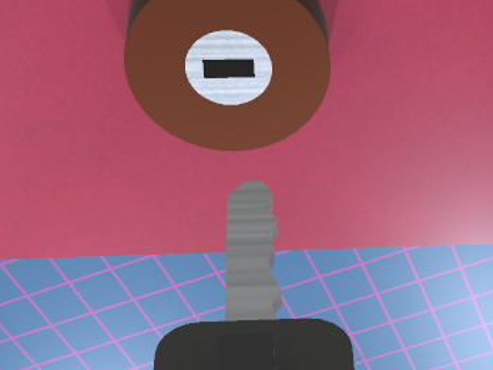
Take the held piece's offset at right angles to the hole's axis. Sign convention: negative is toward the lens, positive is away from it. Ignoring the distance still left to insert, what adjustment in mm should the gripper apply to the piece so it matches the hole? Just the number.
-2.2
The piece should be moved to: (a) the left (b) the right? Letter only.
a
